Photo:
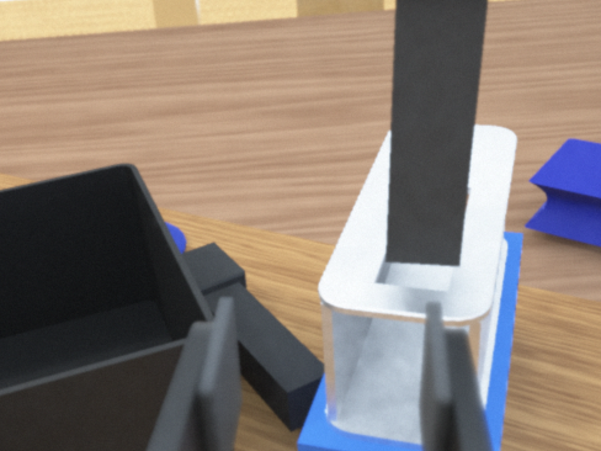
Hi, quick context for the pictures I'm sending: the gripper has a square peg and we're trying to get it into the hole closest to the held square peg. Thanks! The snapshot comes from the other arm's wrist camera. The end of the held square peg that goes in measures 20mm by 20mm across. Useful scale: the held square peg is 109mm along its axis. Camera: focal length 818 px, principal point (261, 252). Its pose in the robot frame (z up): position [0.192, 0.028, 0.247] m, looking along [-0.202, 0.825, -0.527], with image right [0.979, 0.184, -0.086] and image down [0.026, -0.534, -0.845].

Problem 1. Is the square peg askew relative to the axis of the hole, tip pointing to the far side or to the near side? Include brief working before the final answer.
If it were straight, the square peg would be seen about 58° from end-on
It's seen about 55° from end-on
Its top leans 58 - 55 = 3° to the near side, so its tip points to the far side
Final answer: far side

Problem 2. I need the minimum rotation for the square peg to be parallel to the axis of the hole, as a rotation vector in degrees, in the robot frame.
[-3, -2, 0]

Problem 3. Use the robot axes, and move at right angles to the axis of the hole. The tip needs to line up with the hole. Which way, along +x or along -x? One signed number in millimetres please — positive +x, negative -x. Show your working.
Move right ≈ -1.8 mm, along [1.00, 0.01, 0.00]
Move to the far side ≈ -0.7 mm, along [-0.01, 1.00, 0.00]
x: -1.8 × 1.0 + -0.7 × -0.01 = -1.8 mm
Final answer: -1.8

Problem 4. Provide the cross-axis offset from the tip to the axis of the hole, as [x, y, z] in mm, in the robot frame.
[-1.8, -0.7, 0.0]

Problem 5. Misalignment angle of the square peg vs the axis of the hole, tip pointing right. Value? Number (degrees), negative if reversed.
-2

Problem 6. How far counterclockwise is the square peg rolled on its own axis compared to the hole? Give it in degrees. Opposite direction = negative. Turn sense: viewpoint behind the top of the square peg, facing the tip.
7

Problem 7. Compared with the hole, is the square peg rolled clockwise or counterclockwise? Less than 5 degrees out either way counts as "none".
counterclockwise

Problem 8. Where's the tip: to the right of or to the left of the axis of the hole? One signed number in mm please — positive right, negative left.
1.8

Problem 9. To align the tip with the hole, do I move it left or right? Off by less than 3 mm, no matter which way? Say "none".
none
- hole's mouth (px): (416, 267)
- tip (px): (423, 243)
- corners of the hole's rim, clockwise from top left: (387, 245), (457, 251), (447, 291), (373, 283)
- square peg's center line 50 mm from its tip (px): (435, 76)
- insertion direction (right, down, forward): [0.09, 0.85, 0.53]
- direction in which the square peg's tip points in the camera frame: [0.06, 0.82, 0.58]
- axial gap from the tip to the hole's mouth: 7.5 mm
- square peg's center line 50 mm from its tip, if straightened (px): (426, 72)
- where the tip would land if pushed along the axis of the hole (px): (422, 266)
